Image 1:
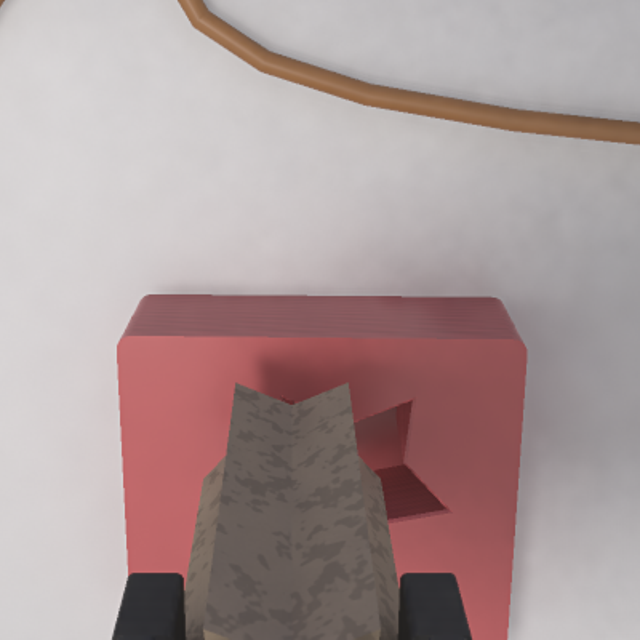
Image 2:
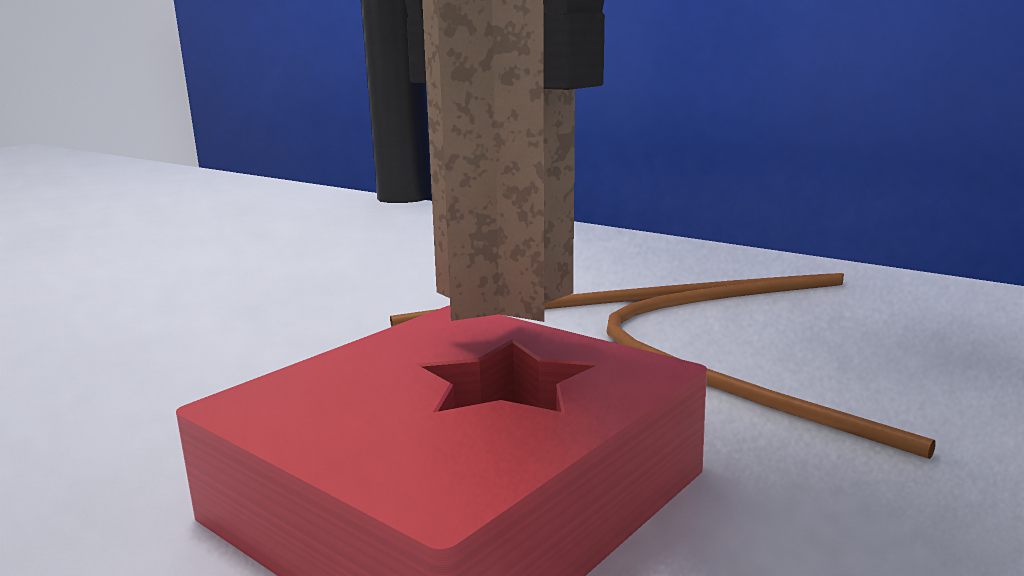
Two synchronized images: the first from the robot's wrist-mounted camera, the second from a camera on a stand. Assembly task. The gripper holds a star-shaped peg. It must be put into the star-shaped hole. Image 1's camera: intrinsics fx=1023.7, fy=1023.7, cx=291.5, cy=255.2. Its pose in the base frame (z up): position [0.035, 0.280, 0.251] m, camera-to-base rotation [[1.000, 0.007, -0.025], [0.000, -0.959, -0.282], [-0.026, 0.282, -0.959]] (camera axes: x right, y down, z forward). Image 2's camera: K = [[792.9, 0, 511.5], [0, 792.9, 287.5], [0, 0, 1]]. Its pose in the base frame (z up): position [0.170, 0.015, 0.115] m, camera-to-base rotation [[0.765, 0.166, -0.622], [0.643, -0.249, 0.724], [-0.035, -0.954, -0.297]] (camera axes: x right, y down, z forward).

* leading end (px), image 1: (291, 452)
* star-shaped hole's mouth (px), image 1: (347, 480)
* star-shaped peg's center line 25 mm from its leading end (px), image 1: (291, 511)
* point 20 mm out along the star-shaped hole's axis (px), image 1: (349, 524)
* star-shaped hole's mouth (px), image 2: (505, 375)
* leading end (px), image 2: (502, 300)
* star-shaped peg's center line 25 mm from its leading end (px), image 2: (500, 213)
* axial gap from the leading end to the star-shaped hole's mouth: 15 mm
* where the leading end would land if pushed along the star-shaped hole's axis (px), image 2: (504, 348)
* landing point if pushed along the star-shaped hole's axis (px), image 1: (293, 423)
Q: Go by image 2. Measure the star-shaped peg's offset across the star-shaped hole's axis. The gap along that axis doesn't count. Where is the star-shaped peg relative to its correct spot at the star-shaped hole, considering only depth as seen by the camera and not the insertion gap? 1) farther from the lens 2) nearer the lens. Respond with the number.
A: 1
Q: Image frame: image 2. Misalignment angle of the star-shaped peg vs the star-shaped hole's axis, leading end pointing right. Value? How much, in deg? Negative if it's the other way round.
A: -1
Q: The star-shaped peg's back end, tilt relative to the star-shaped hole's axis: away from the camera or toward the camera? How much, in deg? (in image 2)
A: 1° toward
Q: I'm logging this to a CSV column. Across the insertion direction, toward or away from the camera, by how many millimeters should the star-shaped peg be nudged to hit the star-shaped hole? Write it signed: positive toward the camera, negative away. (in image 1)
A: -15
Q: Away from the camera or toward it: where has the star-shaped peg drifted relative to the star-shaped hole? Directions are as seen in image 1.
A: Toward it
